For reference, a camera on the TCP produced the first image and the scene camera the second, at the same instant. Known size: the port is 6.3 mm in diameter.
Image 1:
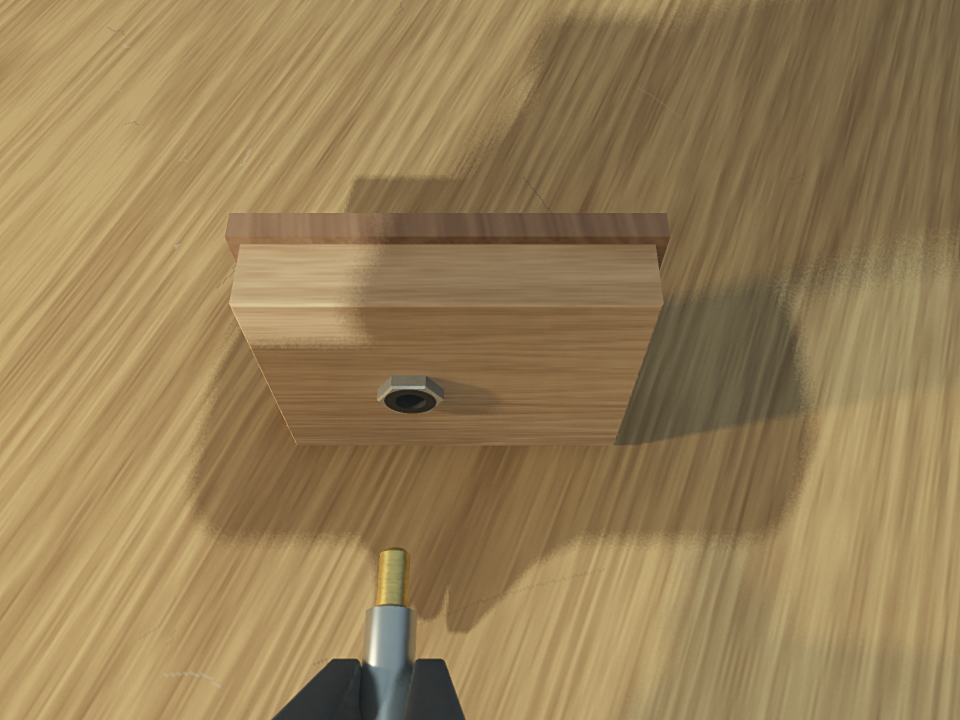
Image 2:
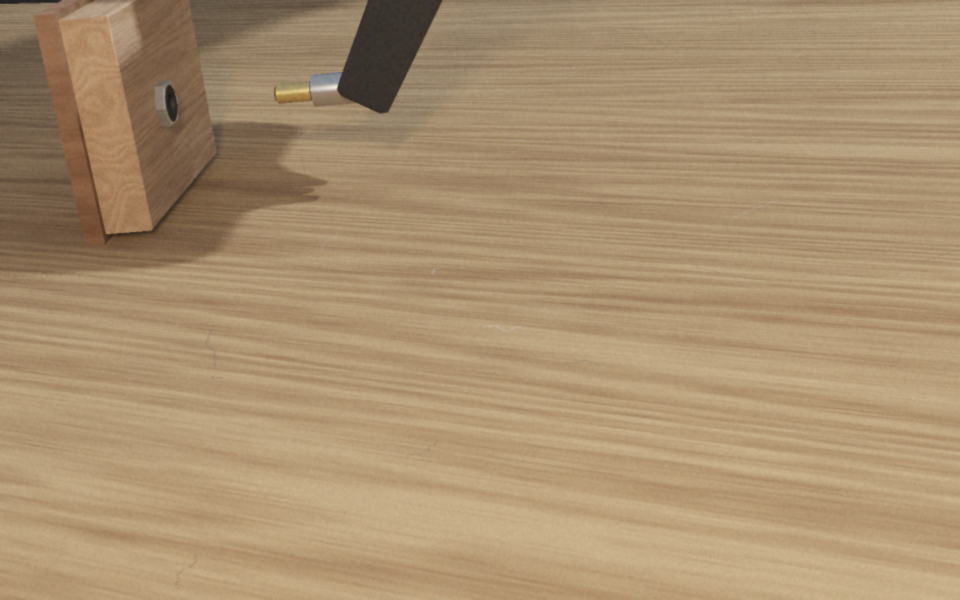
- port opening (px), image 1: (410,401)
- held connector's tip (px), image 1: (395,550)
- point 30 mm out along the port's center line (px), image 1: (403,548)
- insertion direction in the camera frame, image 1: [0.00, -0.86, 0.50]
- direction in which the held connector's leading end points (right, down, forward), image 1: [0.01, -0.86, 0.50]
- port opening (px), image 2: (171,103)
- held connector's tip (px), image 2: (275,94)
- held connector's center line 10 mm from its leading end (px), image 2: (310,91)
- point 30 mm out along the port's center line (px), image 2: (275,94)
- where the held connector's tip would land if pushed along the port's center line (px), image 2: (169,103)
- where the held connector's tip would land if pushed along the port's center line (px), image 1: (403,401)

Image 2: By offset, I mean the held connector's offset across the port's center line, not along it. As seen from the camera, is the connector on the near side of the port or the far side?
near
